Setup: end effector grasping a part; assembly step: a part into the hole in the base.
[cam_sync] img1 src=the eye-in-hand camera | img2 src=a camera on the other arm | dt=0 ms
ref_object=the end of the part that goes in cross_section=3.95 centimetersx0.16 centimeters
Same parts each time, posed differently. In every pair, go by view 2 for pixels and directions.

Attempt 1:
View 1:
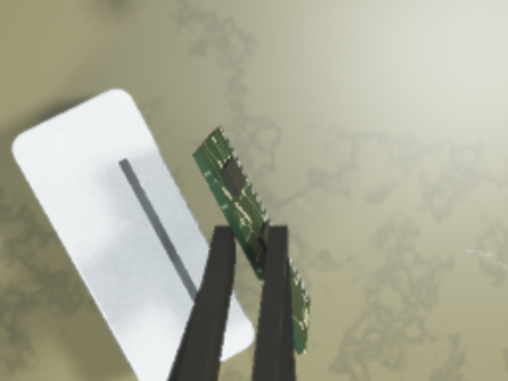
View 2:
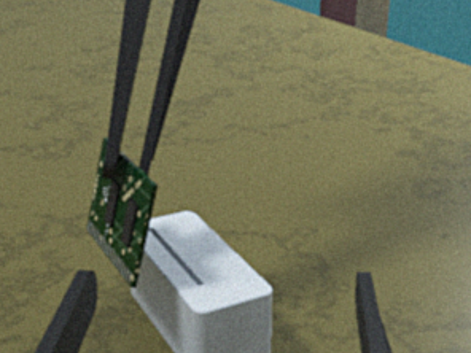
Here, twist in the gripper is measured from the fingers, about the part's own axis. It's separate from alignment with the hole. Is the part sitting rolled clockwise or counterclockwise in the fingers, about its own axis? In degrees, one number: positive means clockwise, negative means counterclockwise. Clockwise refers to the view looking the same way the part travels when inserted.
-26

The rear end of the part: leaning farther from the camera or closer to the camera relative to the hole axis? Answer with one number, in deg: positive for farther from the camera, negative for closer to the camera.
+6

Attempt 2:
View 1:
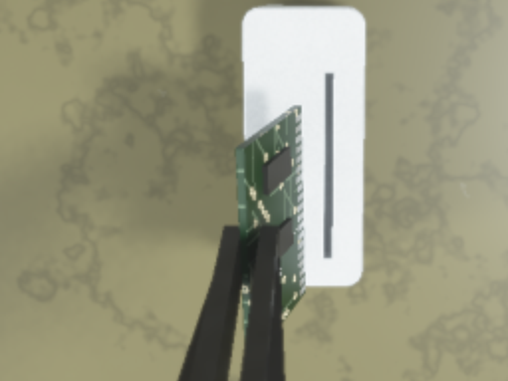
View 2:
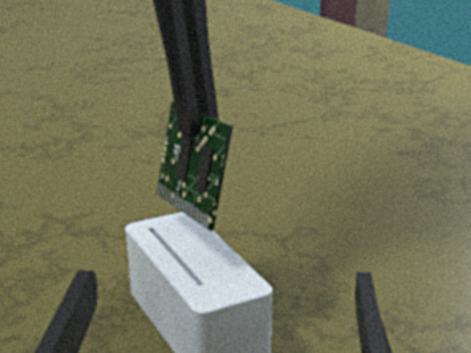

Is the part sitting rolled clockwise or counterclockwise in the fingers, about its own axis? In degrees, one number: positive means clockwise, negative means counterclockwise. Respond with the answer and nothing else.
-1

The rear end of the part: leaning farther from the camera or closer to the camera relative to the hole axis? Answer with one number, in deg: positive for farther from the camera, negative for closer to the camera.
+13

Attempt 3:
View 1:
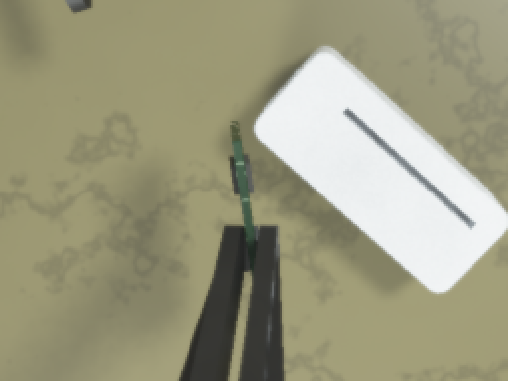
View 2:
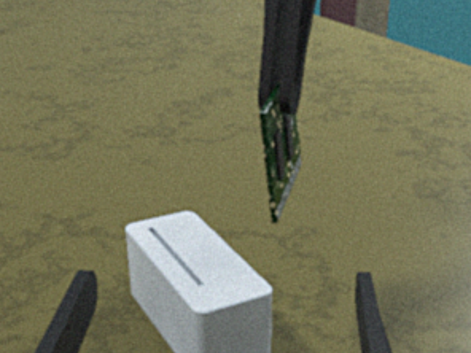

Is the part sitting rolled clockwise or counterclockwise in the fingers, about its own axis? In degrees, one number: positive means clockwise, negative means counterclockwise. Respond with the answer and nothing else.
-7

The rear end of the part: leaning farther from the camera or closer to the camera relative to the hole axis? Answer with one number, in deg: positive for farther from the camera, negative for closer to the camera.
+1

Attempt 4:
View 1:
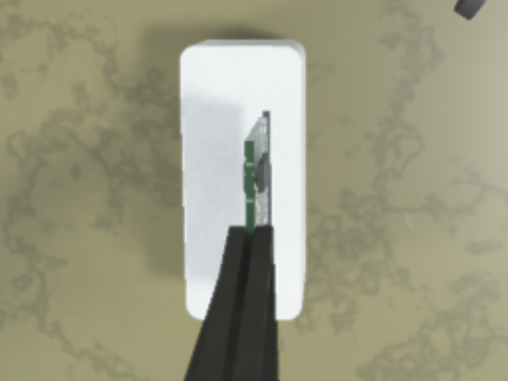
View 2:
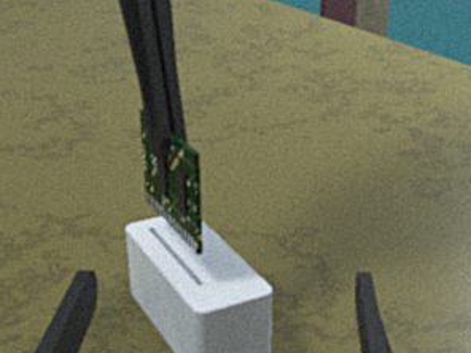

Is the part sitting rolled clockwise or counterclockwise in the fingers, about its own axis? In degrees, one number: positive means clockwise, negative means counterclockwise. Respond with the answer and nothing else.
0

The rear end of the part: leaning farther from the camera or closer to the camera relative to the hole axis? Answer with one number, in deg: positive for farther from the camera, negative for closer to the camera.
0

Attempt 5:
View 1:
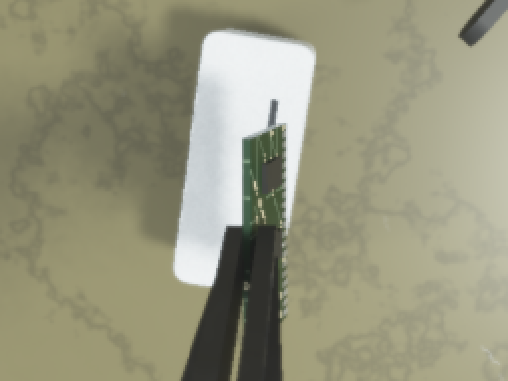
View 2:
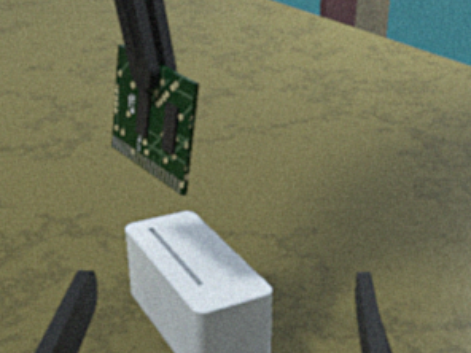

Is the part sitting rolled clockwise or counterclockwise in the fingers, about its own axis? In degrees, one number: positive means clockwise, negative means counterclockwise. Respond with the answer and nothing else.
0

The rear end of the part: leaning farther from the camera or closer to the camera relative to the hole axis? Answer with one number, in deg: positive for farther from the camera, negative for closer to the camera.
+3
